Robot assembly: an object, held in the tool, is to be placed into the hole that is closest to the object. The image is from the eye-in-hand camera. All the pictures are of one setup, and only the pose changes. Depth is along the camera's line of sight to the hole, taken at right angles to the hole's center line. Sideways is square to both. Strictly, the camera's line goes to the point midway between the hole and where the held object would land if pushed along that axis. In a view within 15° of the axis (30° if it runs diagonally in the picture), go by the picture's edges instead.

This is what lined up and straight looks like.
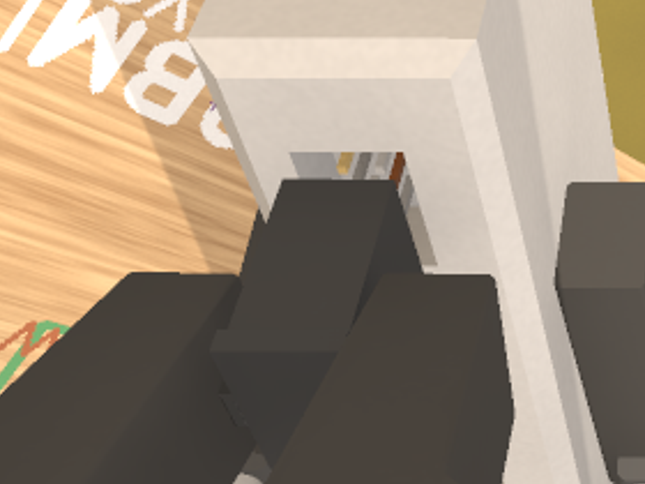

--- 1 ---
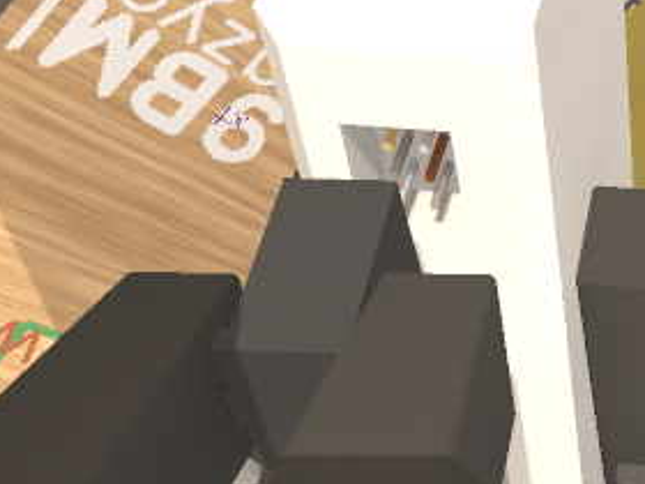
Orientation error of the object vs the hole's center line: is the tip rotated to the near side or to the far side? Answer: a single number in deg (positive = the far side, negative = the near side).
-2
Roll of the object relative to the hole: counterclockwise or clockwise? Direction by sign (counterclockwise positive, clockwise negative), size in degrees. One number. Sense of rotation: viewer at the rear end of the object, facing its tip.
2
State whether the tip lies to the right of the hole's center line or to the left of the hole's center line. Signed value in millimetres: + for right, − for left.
-2
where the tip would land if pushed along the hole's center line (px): [380, 180]
